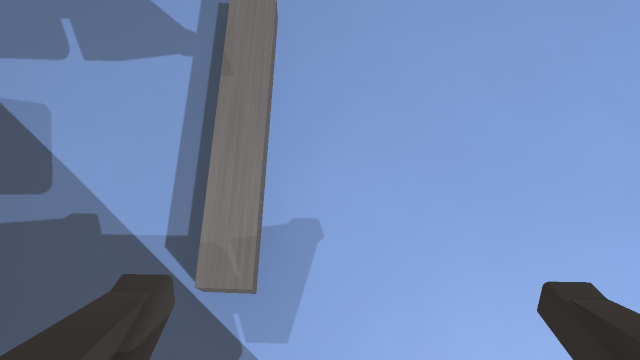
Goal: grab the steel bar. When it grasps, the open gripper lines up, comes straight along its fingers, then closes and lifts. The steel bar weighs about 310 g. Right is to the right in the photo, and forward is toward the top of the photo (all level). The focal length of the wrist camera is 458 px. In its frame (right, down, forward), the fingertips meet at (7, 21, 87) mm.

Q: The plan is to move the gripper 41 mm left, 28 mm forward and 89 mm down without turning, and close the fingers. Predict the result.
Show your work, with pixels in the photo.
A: Open fingertips: (136, 241) and (315, 244)
Their height above the table: 5 mm
Way in: clear.
The fingers overlap it by 15 mm from their tips.
Width at the pads: 20 mm
Once gripped, the pads press on it head-on.
Weight: about 310 g
Center of mass: (242, 132)
The pads can hold that.
Answer: It's held firmly, and lifts cleanly.
